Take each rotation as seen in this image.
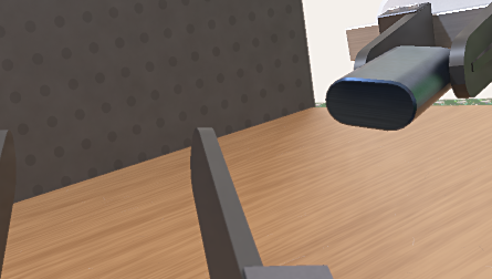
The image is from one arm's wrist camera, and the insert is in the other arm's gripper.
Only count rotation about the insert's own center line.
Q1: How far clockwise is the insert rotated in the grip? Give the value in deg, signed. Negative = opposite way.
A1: 10

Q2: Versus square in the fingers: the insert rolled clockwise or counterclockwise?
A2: Clockwise
